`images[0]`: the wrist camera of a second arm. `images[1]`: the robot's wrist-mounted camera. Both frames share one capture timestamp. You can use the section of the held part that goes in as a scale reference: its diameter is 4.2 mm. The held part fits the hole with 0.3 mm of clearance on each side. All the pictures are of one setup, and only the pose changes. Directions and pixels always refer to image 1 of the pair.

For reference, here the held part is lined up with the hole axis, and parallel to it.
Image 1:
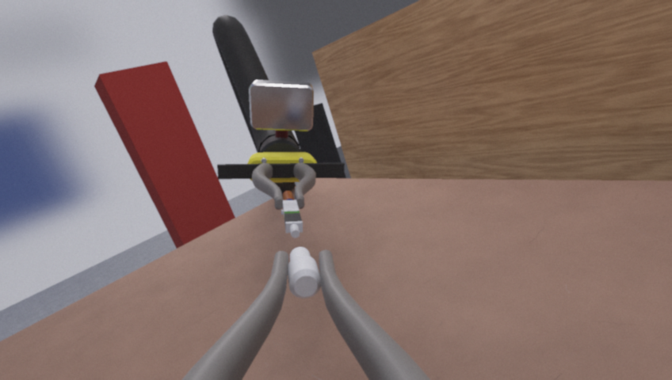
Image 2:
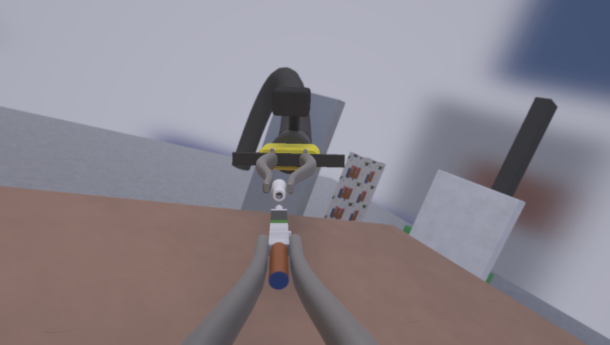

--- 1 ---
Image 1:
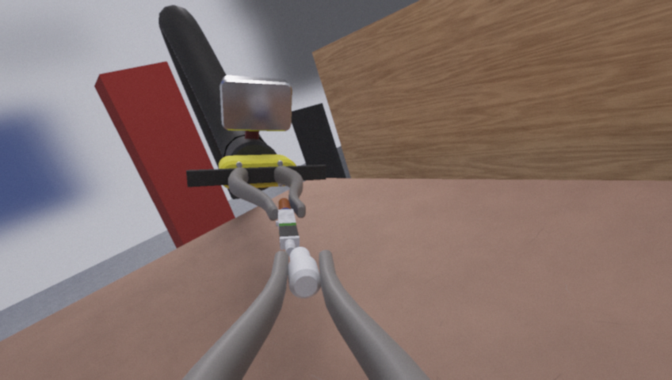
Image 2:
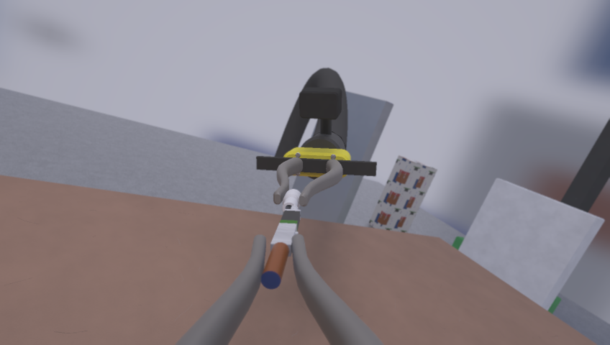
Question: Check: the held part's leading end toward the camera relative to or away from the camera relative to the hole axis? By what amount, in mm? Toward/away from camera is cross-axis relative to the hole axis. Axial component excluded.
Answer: Toward, 1.4 mm
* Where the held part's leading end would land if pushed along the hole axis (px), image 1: [291, 254]
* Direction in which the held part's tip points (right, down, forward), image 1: [0.19, 0.23, -0.95]

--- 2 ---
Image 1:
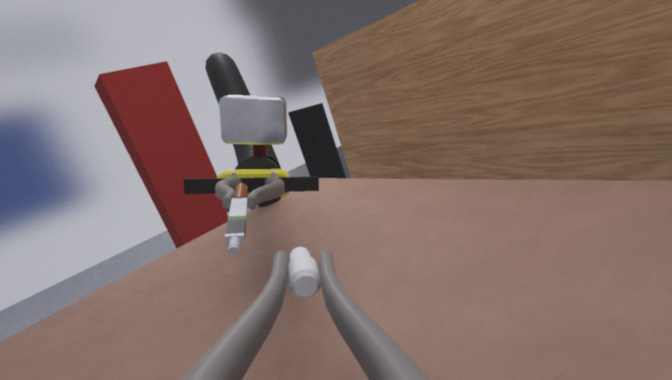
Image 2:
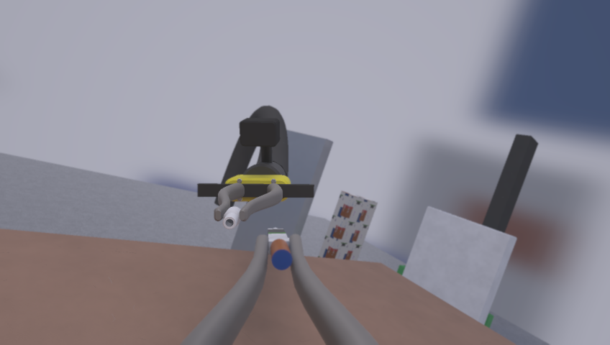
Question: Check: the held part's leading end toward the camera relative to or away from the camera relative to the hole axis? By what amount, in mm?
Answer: Away, 3.5 mm
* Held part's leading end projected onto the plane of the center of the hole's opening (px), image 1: [229, 265]
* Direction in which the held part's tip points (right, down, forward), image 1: [0.21, 0.37, -0.90]

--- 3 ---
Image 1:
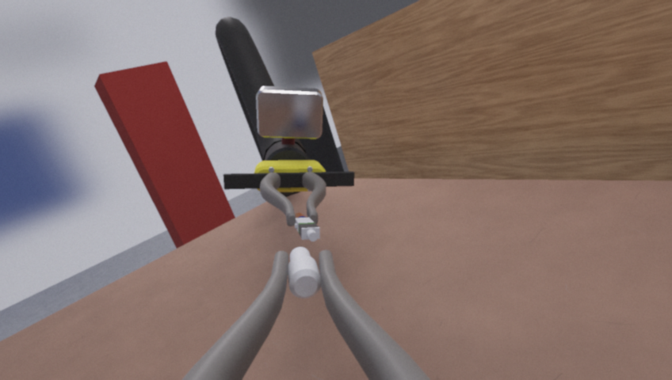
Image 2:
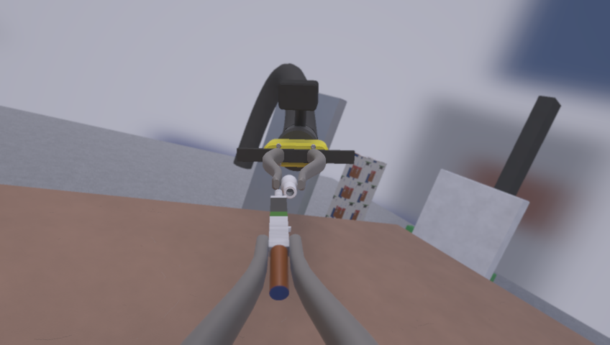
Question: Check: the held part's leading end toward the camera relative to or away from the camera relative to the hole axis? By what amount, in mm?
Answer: Toward, 1.6 mm
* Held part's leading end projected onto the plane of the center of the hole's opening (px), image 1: [316, 247]
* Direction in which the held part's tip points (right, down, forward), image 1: [0.19, 0.03, -0.98]
